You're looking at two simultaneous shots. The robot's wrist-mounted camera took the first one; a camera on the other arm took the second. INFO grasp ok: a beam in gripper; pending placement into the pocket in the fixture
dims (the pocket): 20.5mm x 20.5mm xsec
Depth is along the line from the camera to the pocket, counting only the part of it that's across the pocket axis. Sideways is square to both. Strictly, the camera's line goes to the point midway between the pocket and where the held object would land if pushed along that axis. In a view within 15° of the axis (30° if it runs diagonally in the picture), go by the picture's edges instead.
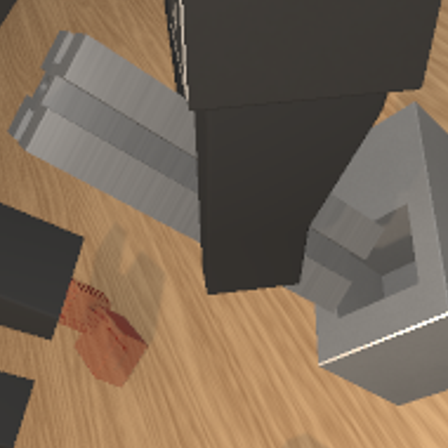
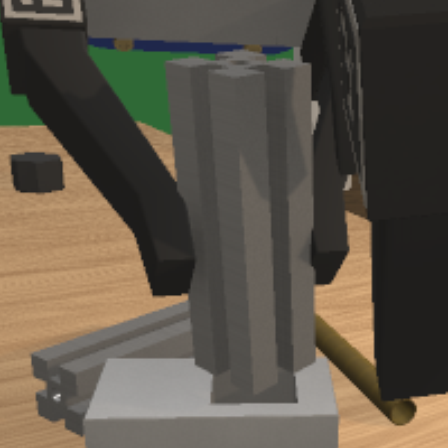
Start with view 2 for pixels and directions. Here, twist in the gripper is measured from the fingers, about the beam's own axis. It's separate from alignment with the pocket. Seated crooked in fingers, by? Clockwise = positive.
-29°

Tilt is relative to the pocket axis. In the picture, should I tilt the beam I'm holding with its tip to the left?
Yes

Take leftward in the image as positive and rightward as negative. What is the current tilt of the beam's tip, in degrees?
-3°

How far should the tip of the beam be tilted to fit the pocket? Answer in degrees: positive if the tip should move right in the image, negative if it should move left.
-3°

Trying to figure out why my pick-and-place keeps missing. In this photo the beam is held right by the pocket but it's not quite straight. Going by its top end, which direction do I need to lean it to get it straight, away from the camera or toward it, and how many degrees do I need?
Away from the camera, 5°

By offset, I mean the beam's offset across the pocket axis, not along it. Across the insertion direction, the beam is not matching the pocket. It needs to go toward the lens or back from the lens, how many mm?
Back from the lens, 4.7 mm.

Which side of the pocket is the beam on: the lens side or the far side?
the lens side

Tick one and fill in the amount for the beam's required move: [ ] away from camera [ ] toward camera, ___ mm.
Away from camera, 4.7 mm
